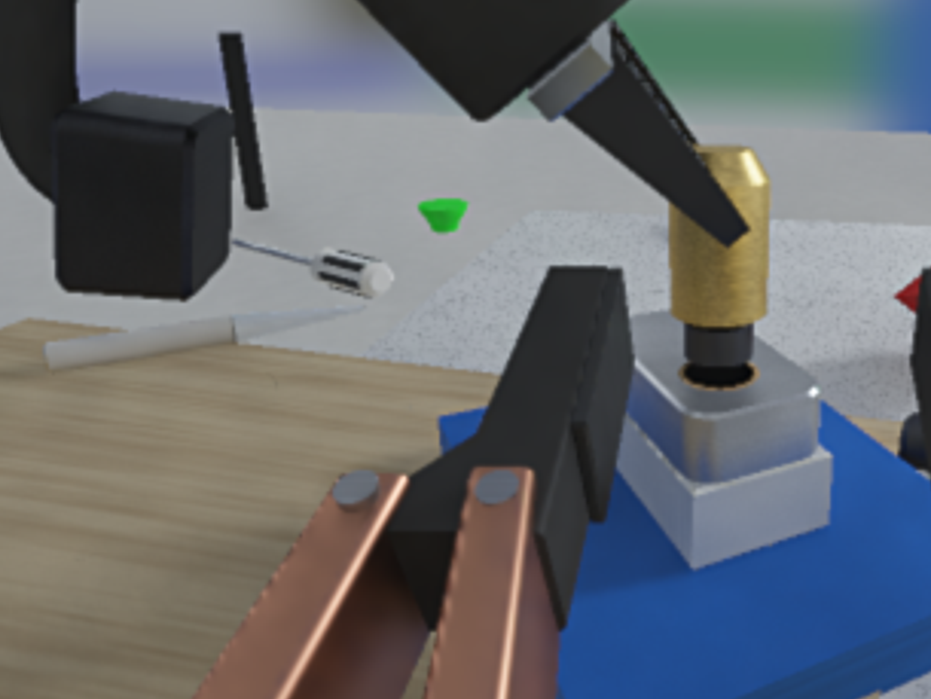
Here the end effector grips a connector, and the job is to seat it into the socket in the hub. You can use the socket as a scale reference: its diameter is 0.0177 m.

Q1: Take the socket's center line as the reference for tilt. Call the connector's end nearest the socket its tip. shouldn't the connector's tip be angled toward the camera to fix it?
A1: no

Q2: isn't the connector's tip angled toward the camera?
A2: yes

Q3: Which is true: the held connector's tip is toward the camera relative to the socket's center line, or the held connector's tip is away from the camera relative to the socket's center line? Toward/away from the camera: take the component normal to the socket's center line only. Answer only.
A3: Away

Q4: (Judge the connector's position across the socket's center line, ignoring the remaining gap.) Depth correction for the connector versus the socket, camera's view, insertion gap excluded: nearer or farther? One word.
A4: nearer

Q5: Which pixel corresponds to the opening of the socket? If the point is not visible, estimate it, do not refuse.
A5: (719, 372)

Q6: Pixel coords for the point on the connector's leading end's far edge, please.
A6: (718, 355)

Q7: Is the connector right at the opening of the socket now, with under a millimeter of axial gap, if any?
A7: Yes

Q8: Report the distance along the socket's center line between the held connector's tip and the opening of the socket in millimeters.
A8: 0 mm

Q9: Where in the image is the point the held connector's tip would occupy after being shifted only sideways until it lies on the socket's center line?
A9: (719, 370)

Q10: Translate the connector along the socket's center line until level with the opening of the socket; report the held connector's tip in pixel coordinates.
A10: (718, 365)

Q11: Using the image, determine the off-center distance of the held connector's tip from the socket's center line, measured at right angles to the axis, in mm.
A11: 4 mm
